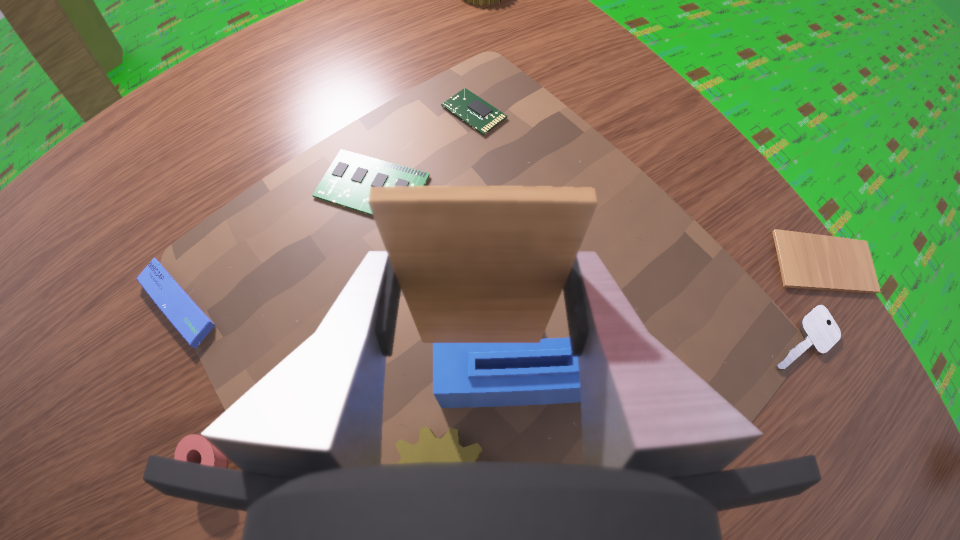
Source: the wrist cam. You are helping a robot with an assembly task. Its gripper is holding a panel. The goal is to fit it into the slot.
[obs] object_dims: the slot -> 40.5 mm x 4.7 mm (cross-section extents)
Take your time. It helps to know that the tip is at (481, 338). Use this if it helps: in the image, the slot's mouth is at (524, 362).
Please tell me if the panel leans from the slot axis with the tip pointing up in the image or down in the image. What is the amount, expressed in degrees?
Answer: 1 degree up
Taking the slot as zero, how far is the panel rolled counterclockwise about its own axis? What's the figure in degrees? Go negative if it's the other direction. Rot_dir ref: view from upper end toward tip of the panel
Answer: -2
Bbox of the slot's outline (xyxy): [474, 354, 573, 369]
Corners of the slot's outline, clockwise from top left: (474, 358), (572, 354), (573, 365), (475, 369)
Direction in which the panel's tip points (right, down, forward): [-0.01, 0.41, 0.91]
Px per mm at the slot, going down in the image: 2.4
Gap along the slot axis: 37 mm
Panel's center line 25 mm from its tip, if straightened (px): (481, 313)
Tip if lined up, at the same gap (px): (533, 335)
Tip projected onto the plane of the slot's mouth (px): (481, 365)
